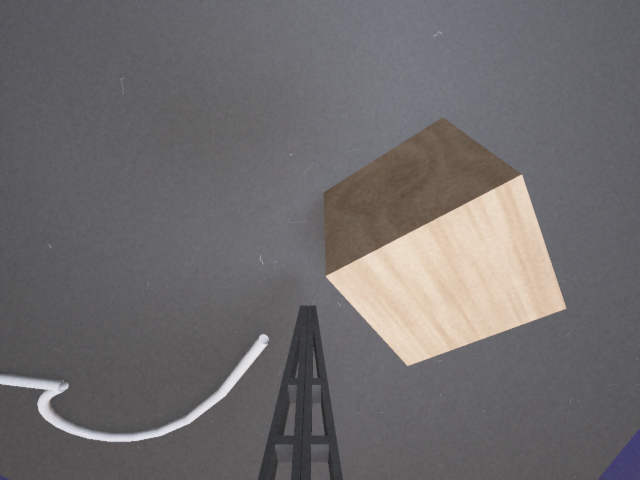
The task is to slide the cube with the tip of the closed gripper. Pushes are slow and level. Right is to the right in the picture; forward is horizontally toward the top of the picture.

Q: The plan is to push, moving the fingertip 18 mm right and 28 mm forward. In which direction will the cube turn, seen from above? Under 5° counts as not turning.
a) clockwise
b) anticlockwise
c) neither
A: a

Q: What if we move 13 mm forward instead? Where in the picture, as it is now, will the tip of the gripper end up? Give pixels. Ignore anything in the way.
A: (307, 289)

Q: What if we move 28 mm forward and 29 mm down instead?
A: (308, 213)

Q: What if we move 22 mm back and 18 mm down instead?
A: (310, 316)

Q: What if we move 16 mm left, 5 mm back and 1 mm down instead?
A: (269, 321)

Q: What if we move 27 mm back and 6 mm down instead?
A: (309, 345)

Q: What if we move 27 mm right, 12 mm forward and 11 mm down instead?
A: (377, 271)

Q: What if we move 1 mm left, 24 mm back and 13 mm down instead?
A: (307, 328)
